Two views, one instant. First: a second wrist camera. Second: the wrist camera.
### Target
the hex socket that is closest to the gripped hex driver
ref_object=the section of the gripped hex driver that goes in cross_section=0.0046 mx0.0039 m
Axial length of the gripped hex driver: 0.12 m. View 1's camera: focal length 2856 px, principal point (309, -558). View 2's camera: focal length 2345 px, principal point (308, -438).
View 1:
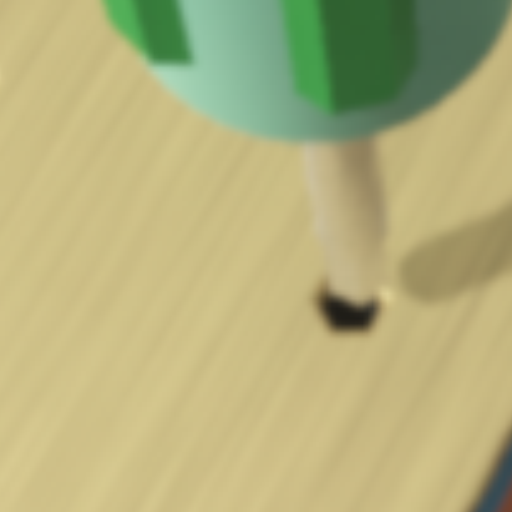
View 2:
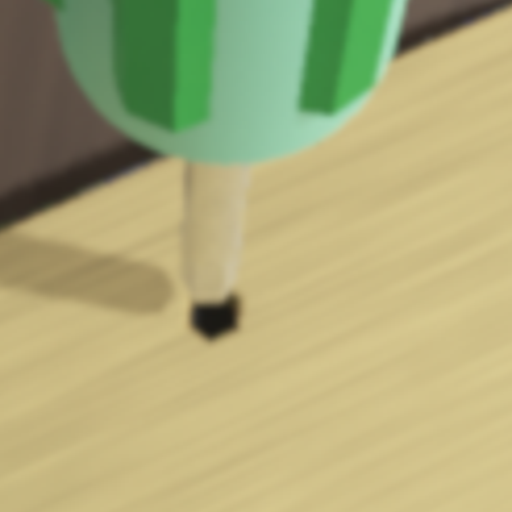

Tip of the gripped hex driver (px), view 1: (358, 272)
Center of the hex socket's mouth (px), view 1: (350, 299)
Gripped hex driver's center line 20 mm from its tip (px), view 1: (345, 173)
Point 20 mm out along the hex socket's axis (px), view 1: (350, 200)
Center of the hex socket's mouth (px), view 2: (213, 310)
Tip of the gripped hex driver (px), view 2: (208, 277)
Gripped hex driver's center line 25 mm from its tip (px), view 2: (216, 169)
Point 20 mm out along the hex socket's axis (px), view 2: (207, 229)
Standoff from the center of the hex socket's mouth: 6.8 mm
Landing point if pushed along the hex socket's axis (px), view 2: (210, 303)
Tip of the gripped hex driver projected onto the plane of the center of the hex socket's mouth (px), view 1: (358, 304)
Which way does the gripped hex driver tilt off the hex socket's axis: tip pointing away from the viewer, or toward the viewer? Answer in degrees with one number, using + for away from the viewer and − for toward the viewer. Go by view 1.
1.1
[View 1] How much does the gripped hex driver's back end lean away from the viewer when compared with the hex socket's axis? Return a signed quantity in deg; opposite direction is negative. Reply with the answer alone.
-1.1
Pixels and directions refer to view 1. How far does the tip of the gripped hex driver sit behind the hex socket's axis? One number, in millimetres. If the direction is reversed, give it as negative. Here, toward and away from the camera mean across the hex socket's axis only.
-0.3
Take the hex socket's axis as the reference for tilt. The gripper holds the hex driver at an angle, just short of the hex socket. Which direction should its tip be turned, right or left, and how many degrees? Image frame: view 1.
Left, 2.3 degrees
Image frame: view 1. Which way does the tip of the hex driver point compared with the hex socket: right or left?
Right
